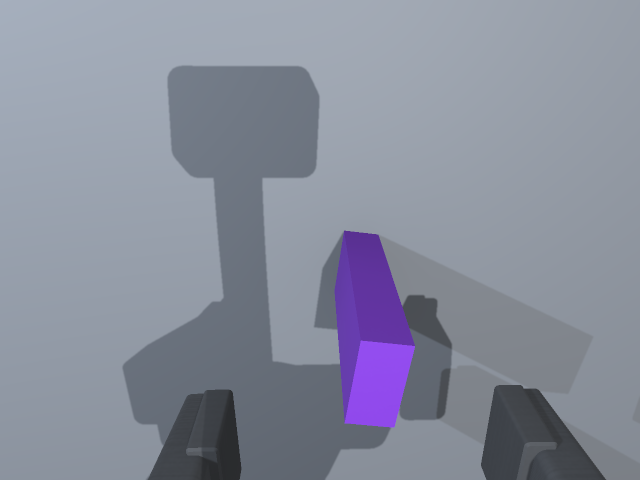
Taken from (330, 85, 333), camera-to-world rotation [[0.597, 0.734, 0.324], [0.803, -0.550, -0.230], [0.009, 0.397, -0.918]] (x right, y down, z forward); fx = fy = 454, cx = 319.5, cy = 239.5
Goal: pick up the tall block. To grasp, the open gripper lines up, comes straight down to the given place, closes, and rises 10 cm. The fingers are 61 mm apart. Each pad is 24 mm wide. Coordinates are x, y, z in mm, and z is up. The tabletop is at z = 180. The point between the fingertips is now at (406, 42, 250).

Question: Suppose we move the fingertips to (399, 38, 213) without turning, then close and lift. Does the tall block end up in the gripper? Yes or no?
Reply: Yes

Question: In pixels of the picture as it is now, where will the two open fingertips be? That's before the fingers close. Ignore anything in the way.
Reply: (230, 330) and (424, 327)

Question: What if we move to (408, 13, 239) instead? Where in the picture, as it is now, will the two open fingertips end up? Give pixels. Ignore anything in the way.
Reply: (170, 451) and (386, 448)

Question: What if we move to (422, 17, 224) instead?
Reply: (223, 432) and (414, 429)

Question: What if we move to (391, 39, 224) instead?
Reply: (209, 332) and (421, 329)

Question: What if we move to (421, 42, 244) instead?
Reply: (276, 446) and (504, 442)

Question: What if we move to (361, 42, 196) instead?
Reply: (171, 215) and (361, 212)
